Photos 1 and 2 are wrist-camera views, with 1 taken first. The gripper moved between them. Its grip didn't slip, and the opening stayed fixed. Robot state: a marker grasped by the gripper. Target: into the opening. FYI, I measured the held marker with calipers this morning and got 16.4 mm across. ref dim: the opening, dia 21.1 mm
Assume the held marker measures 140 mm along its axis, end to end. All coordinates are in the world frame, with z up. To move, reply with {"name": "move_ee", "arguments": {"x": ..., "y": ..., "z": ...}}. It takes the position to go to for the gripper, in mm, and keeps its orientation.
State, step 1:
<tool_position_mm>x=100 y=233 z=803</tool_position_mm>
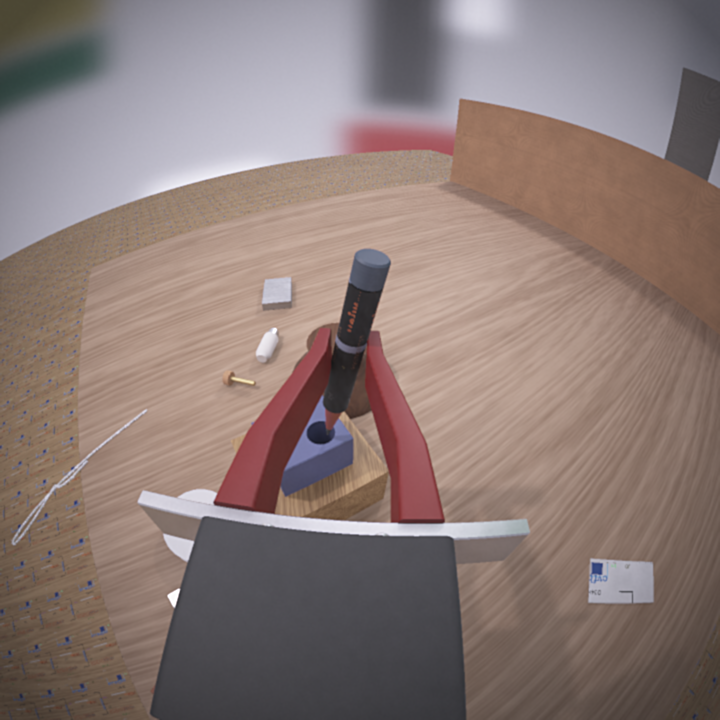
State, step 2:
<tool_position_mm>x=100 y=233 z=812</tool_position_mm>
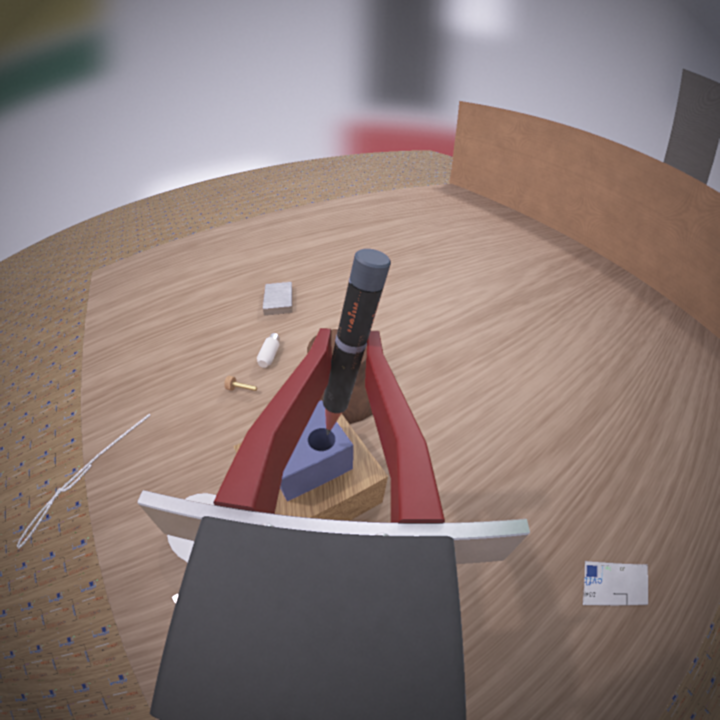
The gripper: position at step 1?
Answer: x=100 y=233 z=803
